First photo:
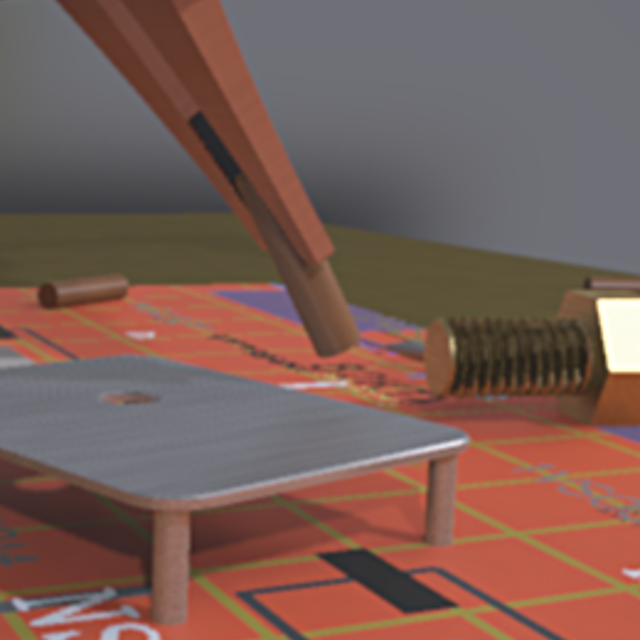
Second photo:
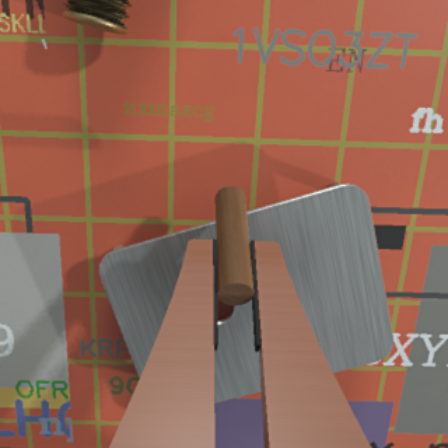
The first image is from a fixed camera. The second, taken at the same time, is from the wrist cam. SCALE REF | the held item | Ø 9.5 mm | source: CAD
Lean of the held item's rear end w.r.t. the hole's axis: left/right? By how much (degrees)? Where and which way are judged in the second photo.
7 degrees left
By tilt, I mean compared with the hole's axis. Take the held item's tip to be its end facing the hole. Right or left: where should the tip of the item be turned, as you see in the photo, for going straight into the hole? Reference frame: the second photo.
left
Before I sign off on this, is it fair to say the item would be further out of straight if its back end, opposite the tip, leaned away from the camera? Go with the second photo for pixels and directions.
Yes
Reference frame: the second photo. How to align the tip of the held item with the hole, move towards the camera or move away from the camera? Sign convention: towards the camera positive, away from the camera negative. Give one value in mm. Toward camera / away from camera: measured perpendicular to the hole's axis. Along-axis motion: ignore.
-40.9
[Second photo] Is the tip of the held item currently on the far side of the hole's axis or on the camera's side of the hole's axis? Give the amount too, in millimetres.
40.9 mm to the camera's side
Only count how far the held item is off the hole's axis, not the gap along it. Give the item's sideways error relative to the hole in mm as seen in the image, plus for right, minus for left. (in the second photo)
+11.0 mm
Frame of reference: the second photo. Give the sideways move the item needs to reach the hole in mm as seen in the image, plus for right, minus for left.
-11.0 mm
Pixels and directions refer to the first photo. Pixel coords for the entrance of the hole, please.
[129, 397]
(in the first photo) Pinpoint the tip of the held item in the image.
[338, 345]
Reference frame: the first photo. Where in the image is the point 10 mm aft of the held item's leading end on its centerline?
[318, 301]
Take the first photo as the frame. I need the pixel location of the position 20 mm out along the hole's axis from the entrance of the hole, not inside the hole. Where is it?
[132, 289]
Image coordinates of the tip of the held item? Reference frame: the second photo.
[230, 198]
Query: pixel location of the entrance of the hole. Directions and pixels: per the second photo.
[219, 309]
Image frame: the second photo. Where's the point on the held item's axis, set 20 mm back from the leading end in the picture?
[232, 243]
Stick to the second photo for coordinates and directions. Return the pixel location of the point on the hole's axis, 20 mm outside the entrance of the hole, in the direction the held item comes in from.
[222, 335]
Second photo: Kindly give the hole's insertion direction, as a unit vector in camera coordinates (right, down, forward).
[-0.01, -0.33, 0.94]
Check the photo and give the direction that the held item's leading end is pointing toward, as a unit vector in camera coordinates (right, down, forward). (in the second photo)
[0.01, -0.75, 0.66]
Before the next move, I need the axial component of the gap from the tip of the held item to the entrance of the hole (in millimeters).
8.4
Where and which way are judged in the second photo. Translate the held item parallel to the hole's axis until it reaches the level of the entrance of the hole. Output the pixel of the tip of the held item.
[228, 193]
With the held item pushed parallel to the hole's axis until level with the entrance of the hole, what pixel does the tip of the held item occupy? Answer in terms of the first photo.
[336, 387]
